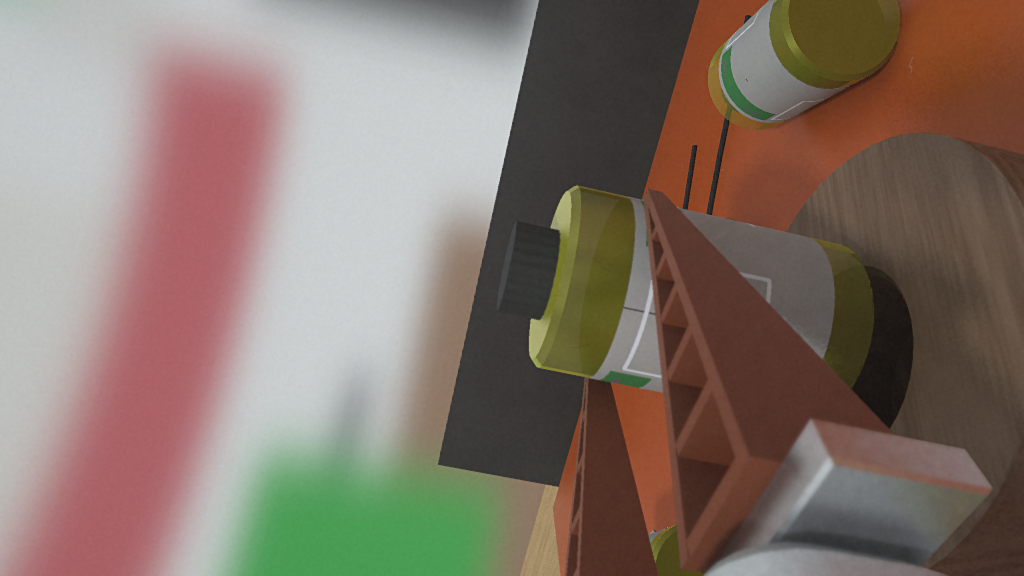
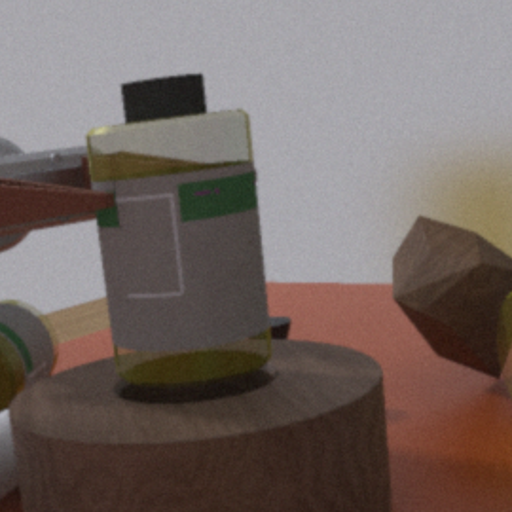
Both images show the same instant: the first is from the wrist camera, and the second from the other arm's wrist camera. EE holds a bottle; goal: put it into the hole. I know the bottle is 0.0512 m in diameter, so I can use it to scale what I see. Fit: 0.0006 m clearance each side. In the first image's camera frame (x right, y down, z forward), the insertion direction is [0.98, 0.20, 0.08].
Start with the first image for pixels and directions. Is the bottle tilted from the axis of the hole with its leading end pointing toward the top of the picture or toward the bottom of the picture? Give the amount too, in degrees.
0°
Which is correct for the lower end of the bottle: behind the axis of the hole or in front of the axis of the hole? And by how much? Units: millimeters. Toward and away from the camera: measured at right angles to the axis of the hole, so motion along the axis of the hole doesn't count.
behind, 3.4 mm
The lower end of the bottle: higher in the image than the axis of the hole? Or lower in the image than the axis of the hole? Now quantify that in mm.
higher, 7.2 mm
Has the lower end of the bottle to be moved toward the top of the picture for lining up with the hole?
no
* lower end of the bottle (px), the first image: (819, 332)
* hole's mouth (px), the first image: (841, 362)
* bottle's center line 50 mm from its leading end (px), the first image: (652, 297)
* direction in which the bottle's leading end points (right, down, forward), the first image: [0.98, 0.20, 0.08]
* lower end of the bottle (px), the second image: (194, 367)
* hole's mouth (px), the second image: (195, 379)
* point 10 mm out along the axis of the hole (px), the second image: (192, 351)
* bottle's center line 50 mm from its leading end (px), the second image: (177, 215)
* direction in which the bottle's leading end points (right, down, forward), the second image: [0.13, 0.97, 0.21]
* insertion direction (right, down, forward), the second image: [0.13, 0.97, 0.21]
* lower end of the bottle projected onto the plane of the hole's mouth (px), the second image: (196, 385)
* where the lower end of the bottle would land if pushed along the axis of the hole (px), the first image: (839, 336)
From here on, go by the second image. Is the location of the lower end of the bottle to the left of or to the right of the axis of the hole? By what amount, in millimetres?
right, 0.2 mm
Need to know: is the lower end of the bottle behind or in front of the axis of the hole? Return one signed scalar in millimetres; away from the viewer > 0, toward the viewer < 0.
-8.0
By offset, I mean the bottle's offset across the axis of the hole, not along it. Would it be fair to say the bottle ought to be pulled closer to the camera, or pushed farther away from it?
pushed
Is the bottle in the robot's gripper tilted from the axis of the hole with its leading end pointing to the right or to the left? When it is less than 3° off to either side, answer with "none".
none
